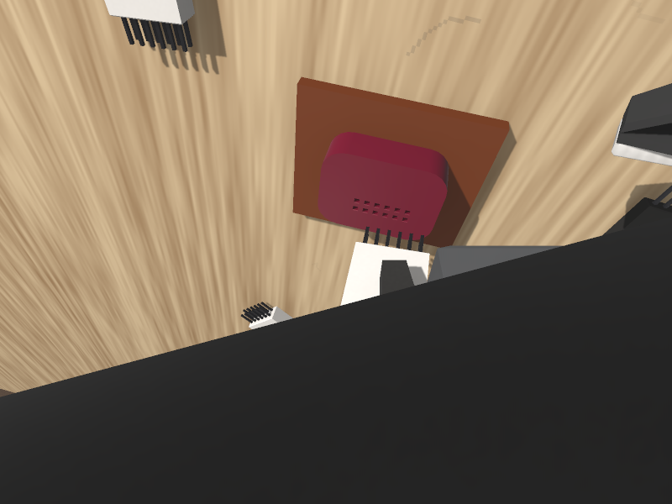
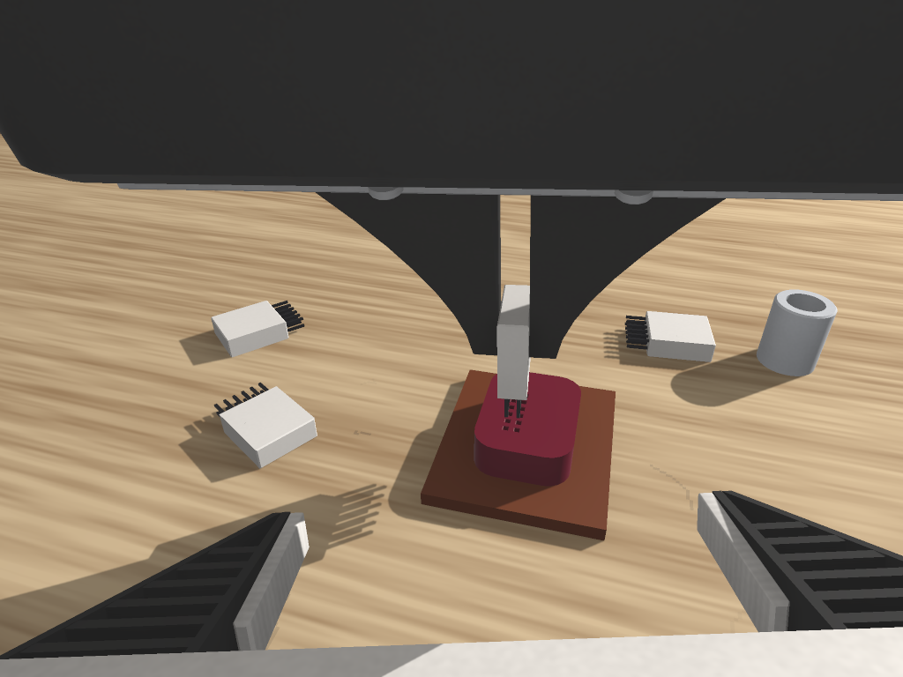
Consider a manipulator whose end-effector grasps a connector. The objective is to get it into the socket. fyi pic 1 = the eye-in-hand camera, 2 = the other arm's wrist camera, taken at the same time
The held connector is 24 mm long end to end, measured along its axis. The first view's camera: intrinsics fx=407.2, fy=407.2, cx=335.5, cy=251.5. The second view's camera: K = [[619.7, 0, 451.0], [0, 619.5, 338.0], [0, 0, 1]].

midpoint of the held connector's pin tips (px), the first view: x=394, y=235
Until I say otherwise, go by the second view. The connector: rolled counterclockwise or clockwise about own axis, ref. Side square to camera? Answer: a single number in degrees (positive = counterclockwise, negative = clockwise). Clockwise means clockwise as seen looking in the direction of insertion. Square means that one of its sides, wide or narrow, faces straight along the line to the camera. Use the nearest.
-4
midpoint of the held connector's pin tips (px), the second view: x=514, y=397
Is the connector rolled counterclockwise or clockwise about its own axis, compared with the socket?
counterclockwise
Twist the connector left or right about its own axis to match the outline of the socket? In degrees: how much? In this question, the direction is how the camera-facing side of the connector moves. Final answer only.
6° left
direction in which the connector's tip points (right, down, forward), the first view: [0.21, -0.76, 0.62]
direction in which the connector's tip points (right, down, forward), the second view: [0.04, 0.83, 0.56]
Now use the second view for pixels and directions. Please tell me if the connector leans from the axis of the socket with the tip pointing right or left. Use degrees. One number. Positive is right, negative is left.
2
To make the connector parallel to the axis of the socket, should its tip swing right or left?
left
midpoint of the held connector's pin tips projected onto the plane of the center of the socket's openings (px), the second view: x=512, y=422
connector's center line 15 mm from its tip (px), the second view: x=515, y=342
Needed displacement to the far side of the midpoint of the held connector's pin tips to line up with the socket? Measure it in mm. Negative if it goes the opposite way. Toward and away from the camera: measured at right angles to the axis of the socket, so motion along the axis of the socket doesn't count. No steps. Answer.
4.2
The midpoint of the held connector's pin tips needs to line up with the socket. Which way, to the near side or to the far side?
far side
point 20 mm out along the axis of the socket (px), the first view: x=367, y=272
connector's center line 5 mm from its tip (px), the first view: x=391, y=251
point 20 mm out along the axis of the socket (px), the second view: x=520, y=340
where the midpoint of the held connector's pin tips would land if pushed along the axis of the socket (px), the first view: x=398, y=214
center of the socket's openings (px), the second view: x=515, y=411
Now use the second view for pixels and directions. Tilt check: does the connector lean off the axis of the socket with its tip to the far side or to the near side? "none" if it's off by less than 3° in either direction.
none
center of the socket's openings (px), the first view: x=381, y=210
